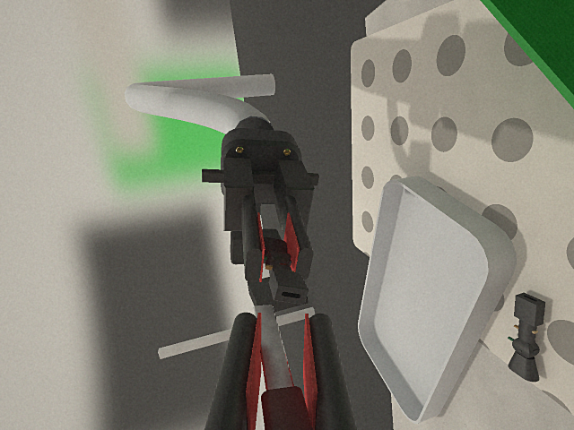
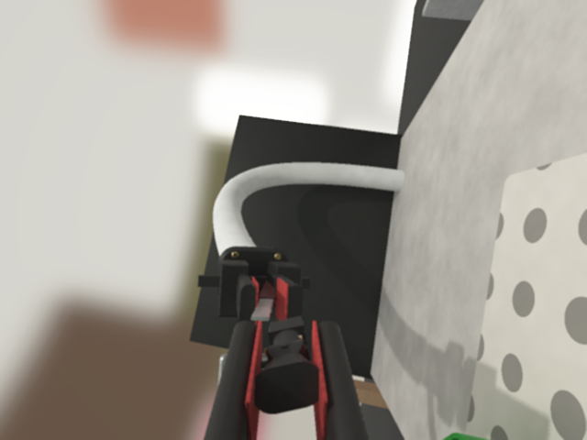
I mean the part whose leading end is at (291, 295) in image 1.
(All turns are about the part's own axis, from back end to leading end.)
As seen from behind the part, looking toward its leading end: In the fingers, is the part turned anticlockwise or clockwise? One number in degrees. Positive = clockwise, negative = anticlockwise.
-12
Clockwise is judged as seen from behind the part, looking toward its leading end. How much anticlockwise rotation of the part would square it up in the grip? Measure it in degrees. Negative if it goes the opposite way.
-12
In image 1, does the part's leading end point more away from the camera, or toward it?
Toward
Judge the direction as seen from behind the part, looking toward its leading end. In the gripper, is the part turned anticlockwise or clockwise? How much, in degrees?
12° anticlockwise
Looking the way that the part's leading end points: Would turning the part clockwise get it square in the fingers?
Yes
